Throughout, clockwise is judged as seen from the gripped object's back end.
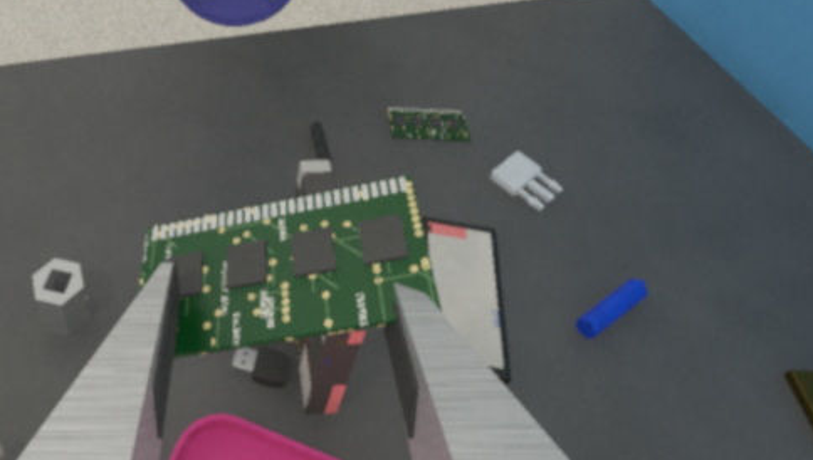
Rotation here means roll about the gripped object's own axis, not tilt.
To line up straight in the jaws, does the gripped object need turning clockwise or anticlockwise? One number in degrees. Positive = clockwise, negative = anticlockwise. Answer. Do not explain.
17
